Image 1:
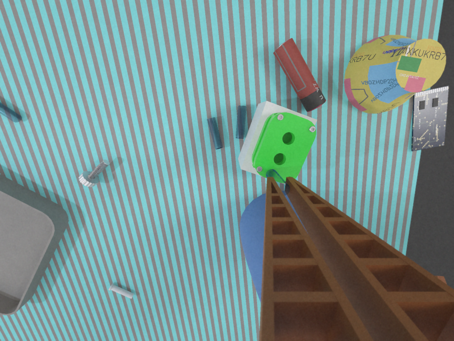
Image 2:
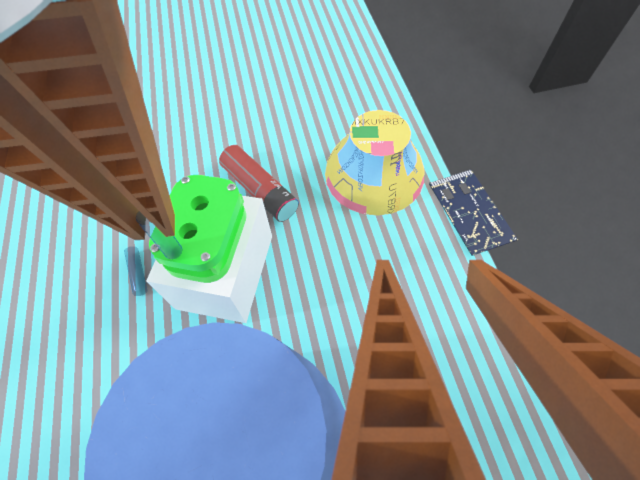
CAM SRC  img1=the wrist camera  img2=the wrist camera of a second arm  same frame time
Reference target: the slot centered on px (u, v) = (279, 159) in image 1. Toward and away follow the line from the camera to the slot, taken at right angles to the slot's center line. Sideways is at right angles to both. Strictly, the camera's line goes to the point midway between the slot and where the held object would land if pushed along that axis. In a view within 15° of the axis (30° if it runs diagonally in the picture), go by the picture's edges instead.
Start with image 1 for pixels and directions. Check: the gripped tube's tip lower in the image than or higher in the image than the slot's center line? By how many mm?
Lower, 12 mm
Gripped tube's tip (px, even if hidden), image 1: (271, 174)
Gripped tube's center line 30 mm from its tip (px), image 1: (281, 186)
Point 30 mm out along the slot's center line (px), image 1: (291, 168)
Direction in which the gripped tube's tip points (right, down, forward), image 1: [0.00, -0.26, 0.97]
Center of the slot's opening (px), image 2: (188, 230)
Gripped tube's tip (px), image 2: (173, 251)
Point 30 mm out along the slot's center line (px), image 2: (167, 198)
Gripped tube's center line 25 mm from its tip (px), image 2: (155, 227)
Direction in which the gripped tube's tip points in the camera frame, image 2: [0.03, 0.48, 0.88]
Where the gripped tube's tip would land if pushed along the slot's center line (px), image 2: (174, 253)
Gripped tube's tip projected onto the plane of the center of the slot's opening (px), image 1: (271, 173)
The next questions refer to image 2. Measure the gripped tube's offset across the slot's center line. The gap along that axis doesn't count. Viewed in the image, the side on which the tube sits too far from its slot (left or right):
Left
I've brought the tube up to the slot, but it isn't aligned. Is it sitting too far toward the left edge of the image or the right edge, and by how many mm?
The left edge, 12 mm
